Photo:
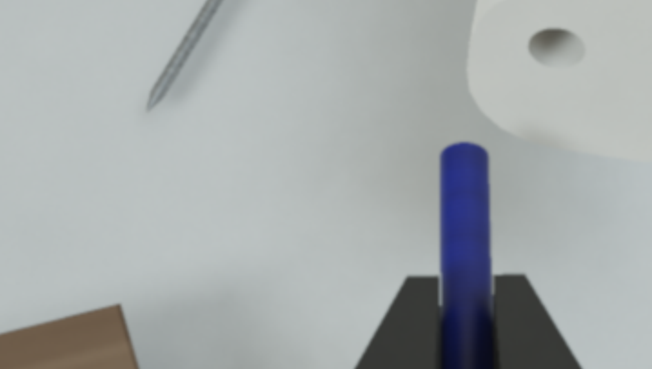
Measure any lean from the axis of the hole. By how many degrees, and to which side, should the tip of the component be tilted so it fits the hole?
9° to the right

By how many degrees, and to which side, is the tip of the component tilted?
9° to the left

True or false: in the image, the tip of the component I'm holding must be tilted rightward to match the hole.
True

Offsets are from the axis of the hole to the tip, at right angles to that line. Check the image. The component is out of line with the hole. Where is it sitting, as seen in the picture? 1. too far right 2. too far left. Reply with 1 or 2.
2

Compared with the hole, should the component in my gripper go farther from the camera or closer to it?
It should go closer to the camera.

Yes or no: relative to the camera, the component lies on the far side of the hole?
Yes

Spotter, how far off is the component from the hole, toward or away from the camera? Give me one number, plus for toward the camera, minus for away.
-11 mm
